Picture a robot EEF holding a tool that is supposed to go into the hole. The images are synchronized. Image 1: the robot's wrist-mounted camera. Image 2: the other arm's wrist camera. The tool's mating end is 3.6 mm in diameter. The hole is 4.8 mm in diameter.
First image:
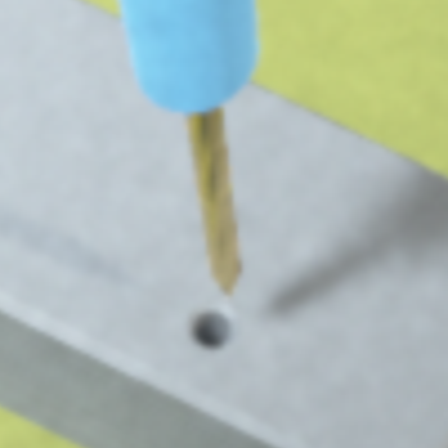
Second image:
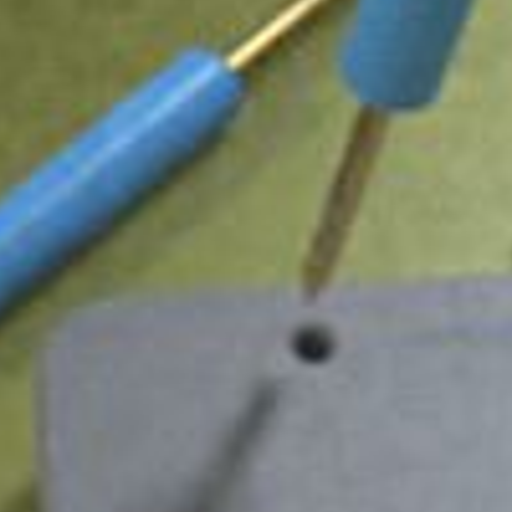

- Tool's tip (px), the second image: (306, 303)
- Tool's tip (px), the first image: (229, 295)
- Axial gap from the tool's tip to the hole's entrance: 8.0 mm
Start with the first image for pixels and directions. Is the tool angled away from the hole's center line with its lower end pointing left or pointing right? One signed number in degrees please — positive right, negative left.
+12
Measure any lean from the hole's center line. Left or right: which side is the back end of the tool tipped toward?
Left
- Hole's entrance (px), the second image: (313, 343)
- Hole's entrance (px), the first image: (213, 325)
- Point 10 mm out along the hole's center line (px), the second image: (318, 295)
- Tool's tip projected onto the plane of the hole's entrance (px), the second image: (302, 342)
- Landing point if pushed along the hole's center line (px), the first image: (221, 331)
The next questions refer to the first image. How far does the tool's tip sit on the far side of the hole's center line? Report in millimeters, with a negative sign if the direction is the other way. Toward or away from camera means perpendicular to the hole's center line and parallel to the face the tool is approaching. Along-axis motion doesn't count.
-0.6
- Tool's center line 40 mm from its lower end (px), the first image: (192, 35)
